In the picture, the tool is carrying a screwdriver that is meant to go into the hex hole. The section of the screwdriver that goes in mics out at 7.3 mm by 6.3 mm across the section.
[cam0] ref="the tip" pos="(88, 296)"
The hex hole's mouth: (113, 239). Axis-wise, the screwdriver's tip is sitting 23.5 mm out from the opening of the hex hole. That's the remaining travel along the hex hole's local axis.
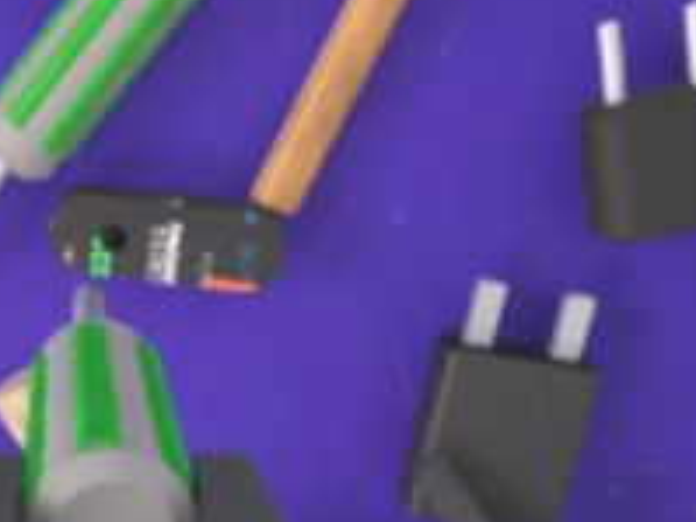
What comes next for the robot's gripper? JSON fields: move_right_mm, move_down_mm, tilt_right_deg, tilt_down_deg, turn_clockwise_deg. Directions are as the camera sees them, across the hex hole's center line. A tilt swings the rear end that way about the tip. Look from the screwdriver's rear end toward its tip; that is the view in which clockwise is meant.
{"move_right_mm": 4.5, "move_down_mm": -9.0, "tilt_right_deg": -6, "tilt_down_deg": 2, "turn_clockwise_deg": 7}
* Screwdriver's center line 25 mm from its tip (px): (90, 321)
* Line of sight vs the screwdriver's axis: 13°
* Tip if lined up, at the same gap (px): (107, 260)
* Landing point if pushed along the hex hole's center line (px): (95, 272)
